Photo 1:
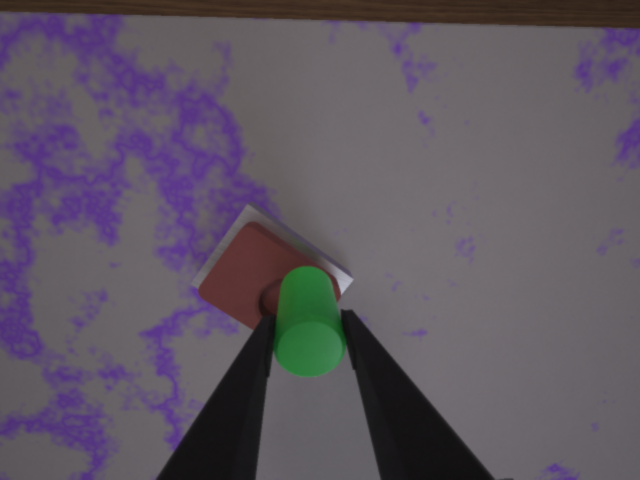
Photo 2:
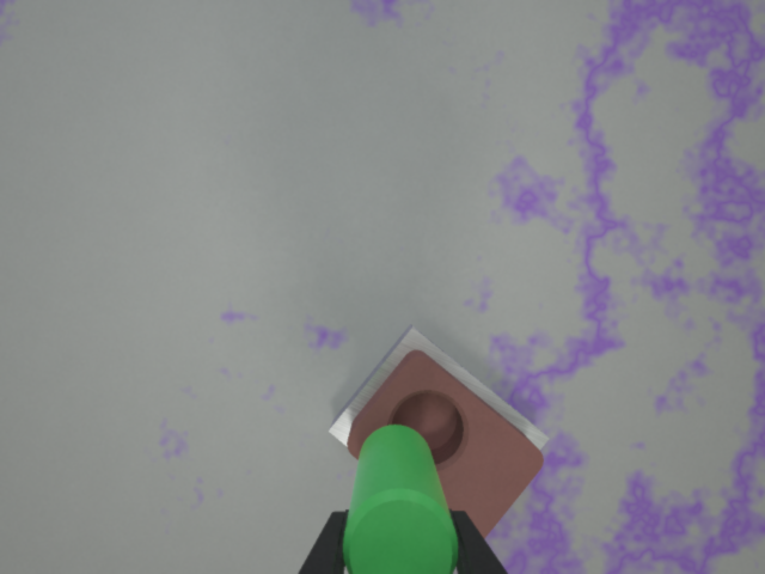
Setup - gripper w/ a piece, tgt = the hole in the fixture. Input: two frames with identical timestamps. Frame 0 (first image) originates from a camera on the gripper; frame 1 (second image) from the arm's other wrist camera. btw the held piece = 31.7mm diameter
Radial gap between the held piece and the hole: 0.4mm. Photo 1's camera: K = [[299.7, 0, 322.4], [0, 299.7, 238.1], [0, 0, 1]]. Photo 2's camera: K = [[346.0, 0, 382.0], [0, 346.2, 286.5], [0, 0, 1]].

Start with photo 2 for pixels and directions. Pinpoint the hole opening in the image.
(428, 431)

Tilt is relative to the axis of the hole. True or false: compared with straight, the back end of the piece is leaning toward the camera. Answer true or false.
true

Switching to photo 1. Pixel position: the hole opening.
(284, 305)

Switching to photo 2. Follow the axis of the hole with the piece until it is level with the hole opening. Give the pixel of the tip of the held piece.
(395, 457)

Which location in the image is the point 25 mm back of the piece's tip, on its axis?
(397, 490)

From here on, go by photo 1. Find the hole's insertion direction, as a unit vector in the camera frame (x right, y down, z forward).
[-0.08, -0.24, 0.97]

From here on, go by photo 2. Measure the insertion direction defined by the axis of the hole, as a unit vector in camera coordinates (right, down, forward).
[0.01, 0.02, 1.00]

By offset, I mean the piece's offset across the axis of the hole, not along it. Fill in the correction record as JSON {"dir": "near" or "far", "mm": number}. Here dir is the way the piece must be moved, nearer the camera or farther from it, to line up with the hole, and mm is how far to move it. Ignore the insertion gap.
{"dir": "near", "mm": 9.2}

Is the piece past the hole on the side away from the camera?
Yes

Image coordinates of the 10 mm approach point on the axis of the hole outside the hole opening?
(430, 440)

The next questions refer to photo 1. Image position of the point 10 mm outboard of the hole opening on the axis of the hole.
(283, 313)

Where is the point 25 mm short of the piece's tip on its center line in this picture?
(307, 310)

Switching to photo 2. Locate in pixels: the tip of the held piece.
(395, 460)

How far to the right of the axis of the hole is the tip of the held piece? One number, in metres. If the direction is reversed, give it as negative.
-0.0163

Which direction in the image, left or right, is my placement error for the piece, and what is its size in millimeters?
Left, 16.3 mm

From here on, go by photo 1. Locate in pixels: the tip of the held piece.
(306, 289)

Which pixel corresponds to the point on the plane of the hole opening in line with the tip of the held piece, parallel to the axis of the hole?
(306, 287)

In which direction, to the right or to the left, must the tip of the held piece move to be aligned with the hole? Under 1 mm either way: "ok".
Left
